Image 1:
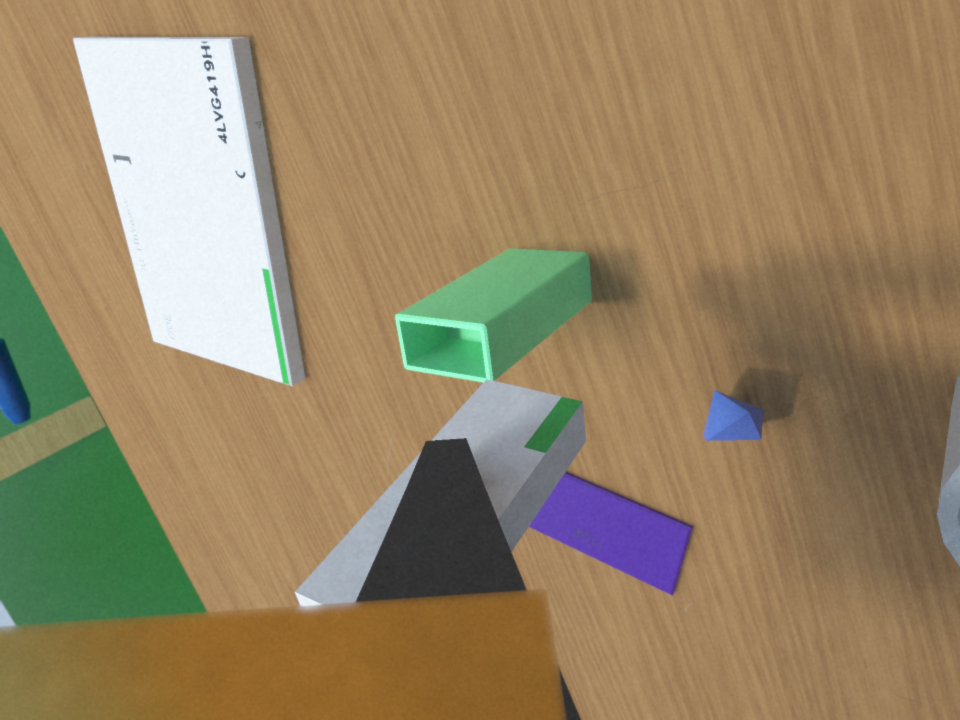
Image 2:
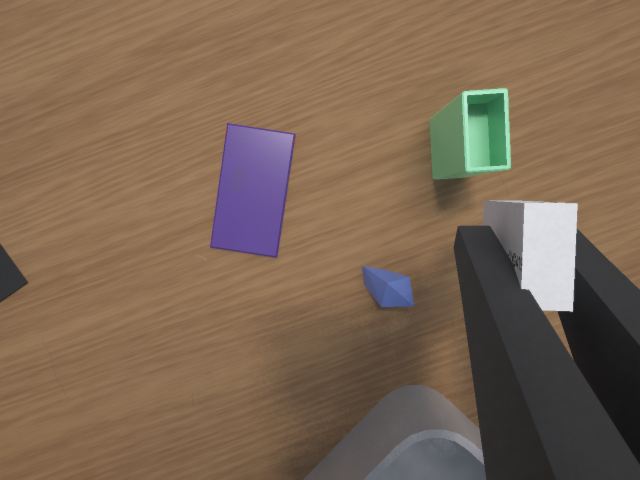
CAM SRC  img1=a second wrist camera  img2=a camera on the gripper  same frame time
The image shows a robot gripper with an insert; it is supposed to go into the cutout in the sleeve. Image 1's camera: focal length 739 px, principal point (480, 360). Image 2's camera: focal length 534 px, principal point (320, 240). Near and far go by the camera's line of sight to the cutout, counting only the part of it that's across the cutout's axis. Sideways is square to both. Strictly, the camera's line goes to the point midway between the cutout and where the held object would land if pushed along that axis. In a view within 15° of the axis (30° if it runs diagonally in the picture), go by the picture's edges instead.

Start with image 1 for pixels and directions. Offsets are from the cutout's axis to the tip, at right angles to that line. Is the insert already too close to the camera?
Yes
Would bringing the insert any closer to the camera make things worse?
Yes
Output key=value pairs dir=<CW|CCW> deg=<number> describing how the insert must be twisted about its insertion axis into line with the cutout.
dir=CCW deg=4
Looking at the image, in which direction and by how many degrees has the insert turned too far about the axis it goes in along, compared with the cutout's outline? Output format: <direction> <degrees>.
clockwise 4
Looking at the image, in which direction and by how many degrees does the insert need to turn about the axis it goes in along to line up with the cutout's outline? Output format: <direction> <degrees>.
counterclockwise 4
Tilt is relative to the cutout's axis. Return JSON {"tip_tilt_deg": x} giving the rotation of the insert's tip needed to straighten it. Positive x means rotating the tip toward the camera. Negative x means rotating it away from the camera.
{"tip_tilt_deg": -5}
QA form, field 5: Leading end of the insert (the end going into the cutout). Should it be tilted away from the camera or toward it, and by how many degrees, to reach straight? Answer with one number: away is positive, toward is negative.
5°
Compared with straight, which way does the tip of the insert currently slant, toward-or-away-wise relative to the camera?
Toward the camera
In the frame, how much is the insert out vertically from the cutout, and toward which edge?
18.5 mm, toward the bottom edge
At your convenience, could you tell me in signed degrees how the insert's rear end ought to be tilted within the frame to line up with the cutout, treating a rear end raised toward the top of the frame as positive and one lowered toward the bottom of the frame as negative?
+7°
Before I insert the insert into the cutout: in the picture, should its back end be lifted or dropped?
Lifted
